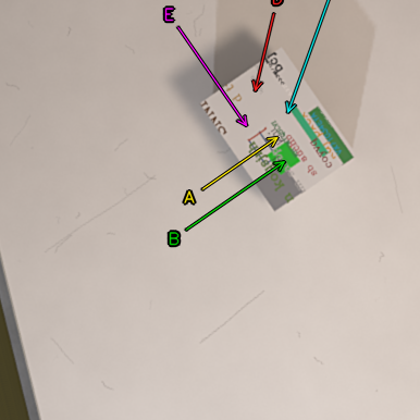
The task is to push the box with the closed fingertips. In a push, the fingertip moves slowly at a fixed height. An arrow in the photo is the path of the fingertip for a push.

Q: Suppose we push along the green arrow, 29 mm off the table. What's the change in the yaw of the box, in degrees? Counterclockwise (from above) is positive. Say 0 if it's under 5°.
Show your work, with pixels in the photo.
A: The push goes from [186, 229] to [284, 161].
In the photo, it goes mostly right.
The center of mass is at [279, 133].
The push's line passes below the center of mass.
Pushing right, below the center of mass, turns it counterclockwise.
Answer: 15
